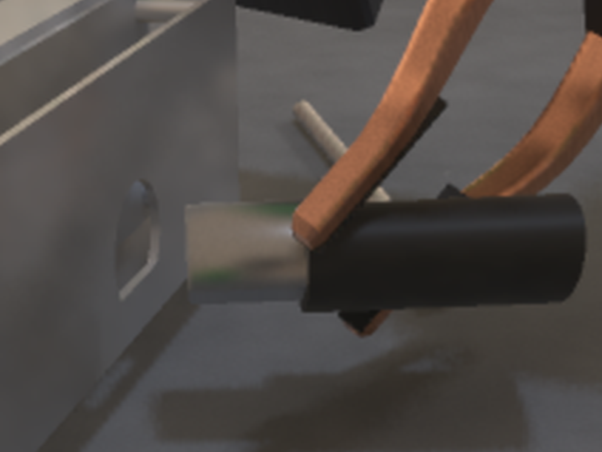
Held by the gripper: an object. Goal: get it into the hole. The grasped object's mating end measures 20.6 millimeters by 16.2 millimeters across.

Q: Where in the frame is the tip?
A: x=187, y=264

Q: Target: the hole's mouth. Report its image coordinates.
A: x=138, y=244

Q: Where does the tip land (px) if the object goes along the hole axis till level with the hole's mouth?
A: x=117, y=257

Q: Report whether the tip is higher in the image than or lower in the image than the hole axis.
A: Lower

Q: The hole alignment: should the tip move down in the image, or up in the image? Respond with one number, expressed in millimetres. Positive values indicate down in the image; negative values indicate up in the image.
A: -2.8

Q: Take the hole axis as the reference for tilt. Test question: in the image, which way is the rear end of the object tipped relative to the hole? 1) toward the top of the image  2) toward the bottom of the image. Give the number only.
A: 1

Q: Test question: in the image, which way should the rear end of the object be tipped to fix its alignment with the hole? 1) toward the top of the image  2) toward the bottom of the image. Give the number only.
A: 2

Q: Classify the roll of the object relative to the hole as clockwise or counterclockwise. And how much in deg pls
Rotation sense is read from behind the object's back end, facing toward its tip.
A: Clockwise, 30°

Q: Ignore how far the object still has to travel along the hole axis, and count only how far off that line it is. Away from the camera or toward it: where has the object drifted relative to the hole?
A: Toward it

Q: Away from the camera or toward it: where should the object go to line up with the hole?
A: Away from it

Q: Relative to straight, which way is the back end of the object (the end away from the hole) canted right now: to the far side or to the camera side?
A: Far side
